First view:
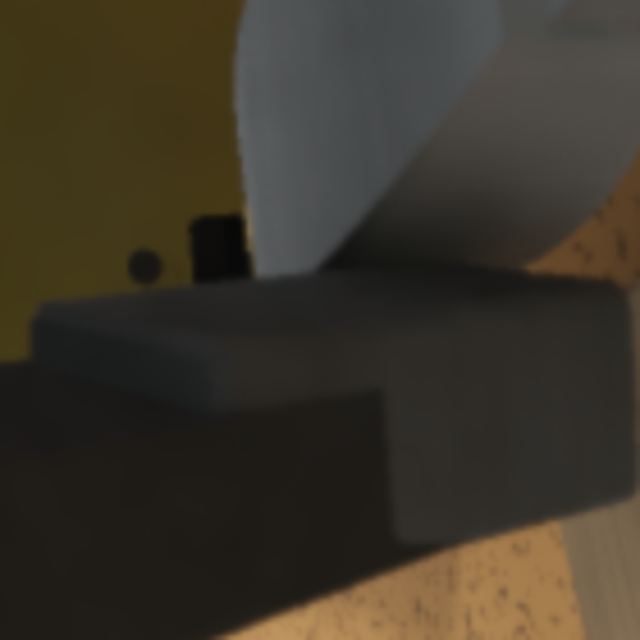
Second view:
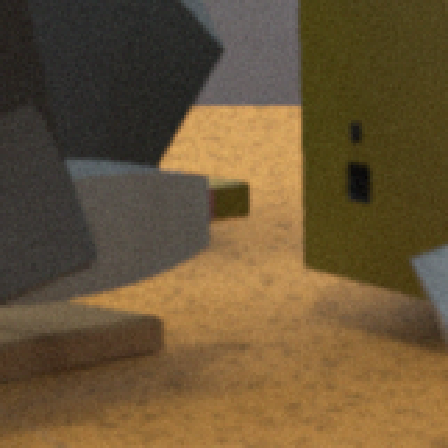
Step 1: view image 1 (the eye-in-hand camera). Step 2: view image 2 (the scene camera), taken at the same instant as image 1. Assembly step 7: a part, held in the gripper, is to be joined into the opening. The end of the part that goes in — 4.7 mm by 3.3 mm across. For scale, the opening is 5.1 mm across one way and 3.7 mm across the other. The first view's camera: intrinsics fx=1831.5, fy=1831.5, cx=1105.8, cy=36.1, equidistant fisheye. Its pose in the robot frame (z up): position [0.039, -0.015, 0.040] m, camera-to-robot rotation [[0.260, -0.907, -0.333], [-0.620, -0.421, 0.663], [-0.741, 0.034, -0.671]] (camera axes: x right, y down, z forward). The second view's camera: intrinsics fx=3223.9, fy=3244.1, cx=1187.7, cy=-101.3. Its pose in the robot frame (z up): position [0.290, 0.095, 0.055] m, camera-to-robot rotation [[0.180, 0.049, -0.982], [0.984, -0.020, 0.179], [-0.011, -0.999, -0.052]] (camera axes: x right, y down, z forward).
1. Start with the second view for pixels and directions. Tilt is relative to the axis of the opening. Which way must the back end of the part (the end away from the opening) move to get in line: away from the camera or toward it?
Away from the camera

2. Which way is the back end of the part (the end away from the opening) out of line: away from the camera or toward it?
Toward it

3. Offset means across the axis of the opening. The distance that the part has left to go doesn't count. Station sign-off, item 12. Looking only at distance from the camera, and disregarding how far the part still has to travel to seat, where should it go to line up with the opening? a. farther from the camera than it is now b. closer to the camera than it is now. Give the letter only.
a

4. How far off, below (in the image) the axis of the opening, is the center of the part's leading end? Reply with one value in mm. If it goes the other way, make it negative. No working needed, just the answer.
0.1

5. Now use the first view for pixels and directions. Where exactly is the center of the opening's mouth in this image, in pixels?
(222, 260)

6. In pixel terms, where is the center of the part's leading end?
(278, 243)

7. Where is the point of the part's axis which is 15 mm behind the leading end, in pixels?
(361, 148)

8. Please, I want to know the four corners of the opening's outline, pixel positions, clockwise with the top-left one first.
(187, 217), (248, 212), (257, 302), (195, 308)

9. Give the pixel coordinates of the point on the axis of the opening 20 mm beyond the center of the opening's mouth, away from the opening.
(325, 267)

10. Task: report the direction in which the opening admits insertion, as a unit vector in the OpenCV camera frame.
[-0.67, 0.09, 0.74]

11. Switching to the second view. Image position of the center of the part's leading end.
(233, 196)

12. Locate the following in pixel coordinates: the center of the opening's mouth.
(358, 182)

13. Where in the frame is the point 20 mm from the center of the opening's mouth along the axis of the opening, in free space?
(150, 205)

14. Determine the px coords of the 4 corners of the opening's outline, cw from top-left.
(345, 160), (370, 165), (371, 205), (346, 199)

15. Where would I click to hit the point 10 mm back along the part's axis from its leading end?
(142, 211)

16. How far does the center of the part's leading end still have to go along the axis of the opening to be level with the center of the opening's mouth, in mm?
12.7 mm

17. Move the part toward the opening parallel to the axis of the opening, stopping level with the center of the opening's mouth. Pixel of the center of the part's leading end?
(363, 182)

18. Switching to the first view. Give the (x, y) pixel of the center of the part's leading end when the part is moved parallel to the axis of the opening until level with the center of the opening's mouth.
(218, 241)

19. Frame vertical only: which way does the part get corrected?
Toward the bottom
